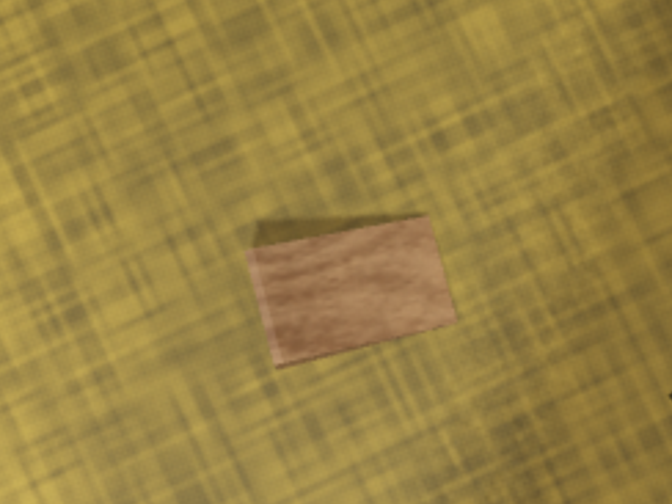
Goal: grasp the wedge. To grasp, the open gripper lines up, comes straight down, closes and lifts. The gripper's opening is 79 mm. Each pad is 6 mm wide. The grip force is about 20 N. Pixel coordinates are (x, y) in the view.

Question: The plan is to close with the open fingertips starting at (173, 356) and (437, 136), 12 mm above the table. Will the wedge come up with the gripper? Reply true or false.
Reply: false
